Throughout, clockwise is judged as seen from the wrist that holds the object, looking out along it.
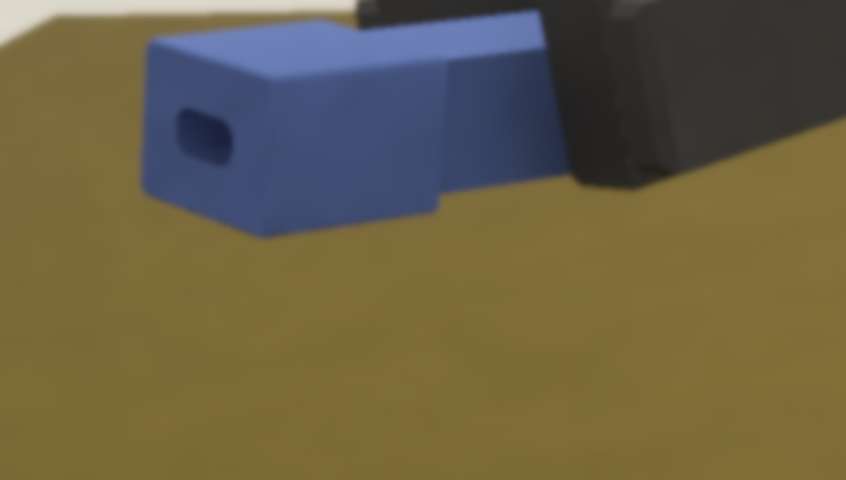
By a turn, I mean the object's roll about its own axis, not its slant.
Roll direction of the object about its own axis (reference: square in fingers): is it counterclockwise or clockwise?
counterclockwise

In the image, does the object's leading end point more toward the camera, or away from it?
toward

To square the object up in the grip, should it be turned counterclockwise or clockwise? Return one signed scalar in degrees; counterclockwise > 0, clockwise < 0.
-10.4
